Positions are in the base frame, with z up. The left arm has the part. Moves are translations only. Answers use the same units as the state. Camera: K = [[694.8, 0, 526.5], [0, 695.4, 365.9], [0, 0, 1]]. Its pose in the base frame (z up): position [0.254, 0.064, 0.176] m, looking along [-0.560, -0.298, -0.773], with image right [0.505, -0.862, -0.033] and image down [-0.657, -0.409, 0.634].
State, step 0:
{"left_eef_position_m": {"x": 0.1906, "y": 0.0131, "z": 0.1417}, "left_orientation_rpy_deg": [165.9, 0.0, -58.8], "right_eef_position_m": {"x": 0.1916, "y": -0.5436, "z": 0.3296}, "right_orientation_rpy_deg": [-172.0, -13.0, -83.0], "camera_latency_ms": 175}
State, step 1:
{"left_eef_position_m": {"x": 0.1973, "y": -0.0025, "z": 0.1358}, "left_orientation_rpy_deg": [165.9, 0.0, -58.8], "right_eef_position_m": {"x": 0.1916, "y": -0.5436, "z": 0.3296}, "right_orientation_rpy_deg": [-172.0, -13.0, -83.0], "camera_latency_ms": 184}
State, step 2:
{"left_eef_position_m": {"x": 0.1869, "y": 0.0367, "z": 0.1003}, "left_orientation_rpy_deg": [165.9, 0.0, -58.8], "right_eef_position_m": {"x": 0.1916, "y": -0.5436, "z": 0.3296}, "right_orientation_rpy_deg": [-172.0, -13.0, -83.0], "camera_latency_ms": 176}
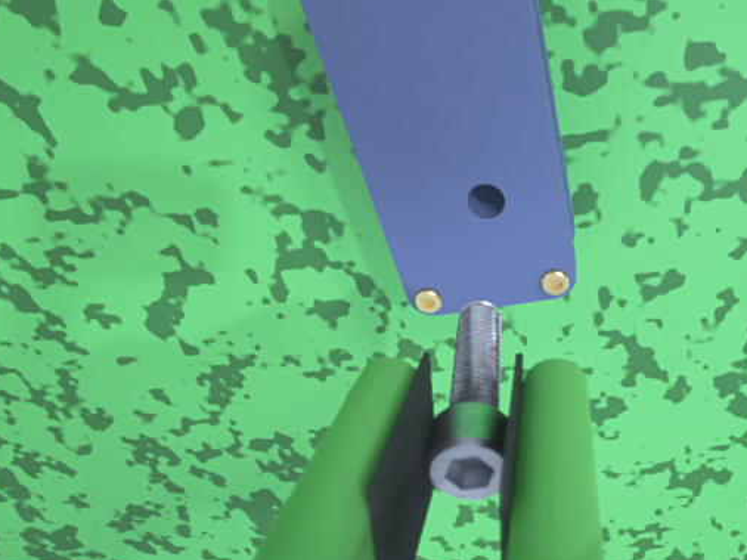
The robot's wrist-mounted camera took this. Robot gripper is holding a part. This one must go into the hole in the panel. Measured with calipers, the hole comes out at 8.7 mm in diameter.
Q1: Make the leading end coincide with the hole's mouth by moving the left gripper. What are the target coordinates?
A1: {"x": 0.1868, "y": 0.0393, "z": 0.0563}
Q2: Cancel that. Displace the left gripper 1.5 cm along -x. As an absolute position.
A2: {"x": 0.1719, "y": 0.0367, "z": 0.1003}
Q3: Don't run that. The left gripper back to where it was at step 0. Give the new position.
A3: {"x": 0.1906, "y": 0.0131, "z": 0.1417}
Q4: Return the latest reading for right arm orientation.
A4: [-172.0, -13.0, -83.0]
